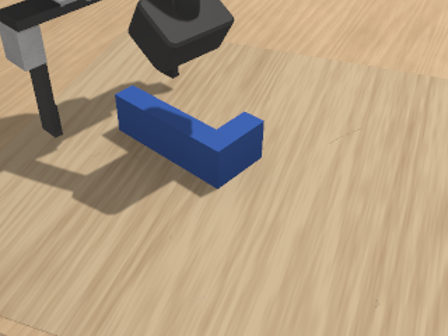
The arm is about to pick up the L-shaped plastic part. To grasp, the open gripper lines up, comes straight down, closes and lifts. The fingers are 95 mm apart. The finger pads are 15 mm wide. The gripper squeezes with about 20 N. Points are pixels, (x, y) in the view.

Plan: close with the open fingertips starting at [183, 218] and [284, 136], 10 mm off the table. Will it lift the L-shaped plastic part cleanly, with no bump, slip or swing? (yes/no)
no
